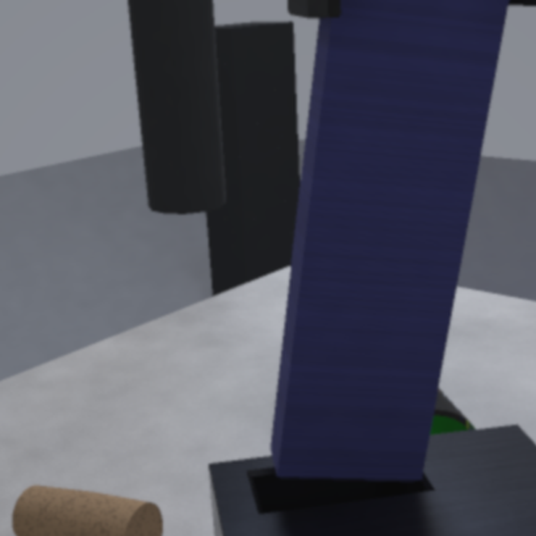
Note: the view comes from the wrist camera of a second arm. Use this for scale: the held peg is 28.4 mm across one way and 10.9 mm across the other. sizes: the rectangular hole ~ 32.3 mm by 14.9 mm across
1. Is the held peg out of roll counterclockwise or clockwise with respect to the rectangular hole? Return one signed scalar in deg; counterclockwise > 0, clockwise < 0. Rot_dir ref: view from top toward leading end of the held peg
-2

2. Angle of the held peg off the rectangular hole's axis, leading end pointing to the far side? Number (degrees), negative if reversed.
-1

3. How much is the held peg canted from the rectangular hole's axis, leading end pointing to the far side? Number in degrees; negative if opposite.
-1

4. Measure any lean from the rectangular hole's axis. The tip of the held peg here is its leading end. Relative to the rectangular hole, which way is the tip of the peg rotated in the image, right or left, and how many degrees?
Left, 9 degrees

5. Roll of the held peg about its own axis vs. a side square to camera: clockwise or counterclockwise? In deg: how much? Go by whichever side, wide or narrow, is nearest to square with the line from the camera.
counterclockwise, 15 degrees

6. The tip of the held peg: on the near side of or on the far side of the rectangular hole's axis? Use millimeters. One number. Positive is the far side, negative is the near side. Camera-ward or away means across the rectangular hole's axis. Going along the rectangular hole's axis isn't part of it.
0.4

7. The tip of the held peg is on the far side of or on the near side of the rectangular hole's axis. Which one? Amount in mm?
far side, 0.4 mm
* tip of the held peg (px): (344, 469)
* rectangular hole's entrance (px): (338, 480)
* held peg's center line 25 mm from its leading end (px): (361, 351)
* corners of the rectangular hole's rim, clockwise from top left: (251, 472), (405, 452), (428, 488), (262, 511)
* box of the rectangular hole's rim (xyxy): [251, 452, 428, 511]
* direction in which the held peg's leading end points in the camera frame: [-0.11, 0.93, 0.35]
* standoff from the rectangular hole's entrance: 2.2 mm
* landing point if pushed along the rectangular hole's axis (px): (344, 478)
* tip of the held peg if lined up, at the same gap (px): (337, 470)
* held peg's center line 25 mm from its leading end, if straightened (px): (341, 351)
